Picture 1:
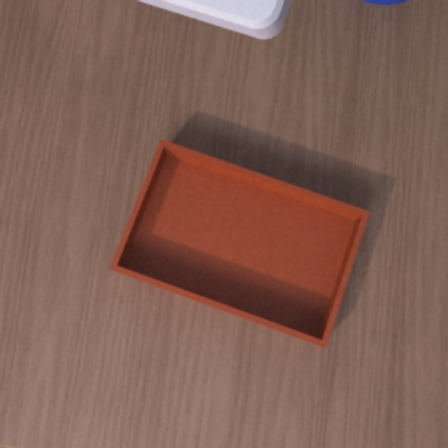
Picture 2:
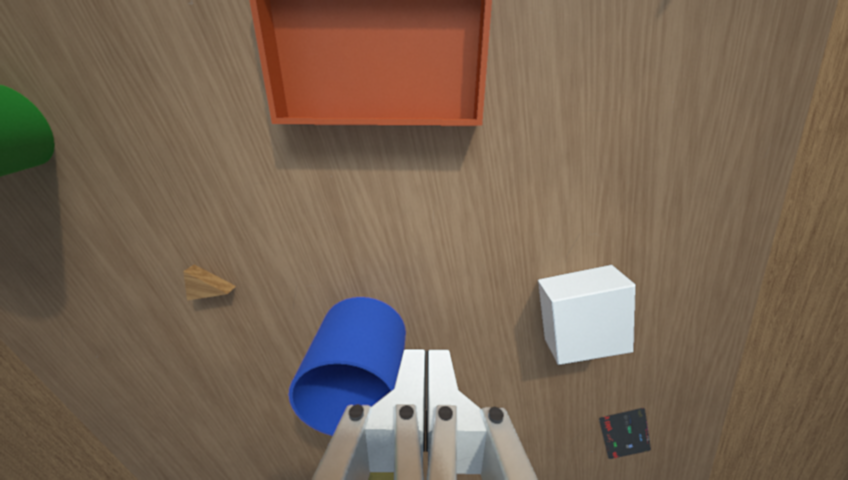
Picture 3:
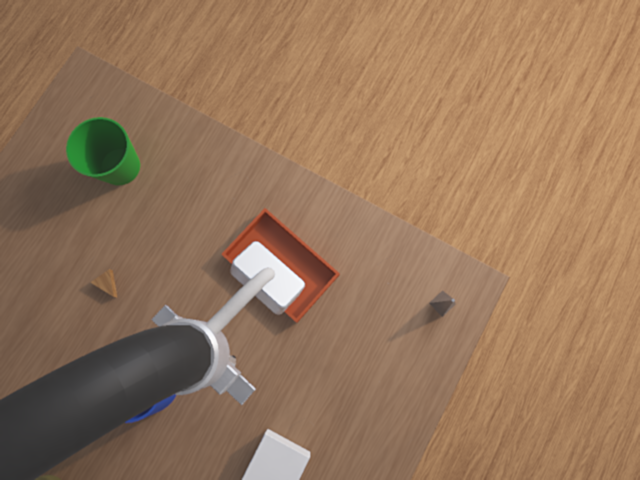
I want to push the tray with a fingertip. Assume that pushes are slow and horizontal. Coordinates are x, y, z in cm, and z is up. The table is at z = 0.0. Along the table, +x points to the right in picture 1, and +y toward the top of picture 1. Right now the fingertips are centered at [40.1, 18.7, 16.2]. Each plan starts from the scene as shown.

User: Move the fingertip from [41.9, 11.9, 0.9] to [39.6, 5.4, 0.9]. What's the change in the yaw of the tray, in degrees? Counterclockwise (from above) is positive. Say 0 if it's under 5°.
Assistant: 0

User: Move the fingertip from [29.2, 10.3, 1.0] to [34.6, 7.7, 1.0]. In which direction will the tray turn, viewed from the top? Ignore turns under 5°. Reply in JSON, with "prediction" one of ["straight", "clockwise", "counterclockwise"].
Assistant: {"prediction": "straight"}

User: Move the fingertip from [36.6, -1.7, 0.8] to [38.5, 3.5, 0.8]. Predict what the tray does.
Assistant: It slides along with almost no turn.

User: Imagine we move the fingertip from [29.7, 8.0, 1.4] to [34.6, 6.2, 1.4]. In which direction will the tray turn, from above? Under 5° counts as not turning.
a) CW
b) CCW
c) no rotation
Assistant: c

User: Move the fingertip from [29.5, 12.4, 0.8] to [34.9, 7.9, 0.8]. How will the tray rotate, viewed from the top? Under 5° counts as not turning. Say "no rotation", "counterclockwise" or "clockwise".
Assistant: no rotation
